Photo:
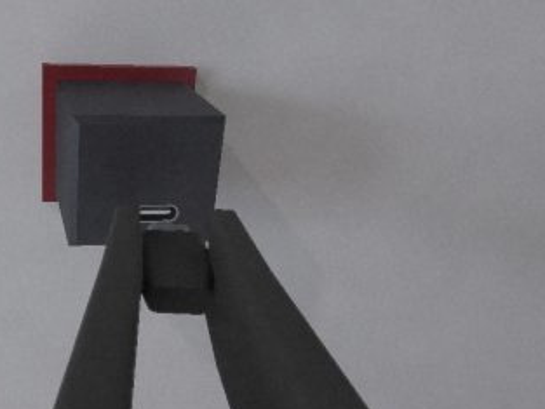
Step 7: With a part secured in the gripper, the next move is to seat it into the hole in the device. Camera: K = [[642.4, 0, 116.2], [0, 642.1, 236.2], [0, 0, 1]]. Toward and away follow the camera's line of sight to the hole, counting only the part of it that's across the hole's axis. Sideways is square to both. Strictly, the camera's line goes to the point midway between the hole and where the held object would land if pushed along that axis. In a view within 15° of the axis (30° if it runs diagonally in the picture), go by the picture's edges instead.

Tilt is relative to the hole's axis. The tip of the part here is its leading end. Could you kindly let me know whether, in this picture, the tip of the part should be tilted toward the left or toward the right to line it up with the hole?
The tip should be tilted toward the left.

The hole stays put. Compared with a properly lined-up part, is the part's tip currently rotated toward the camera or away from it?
The tip is rotated 5° away from the camera.

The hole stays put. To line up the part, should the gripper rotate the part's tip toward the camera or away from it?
Rotate the tip 5° toward the camera.

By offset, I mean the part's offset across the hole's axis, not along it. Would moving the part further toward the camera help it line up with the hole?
No

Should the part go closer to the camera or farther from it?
Farther

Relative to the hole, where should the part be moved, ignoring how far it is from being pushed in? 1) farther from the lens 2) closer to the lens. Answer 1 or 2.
1
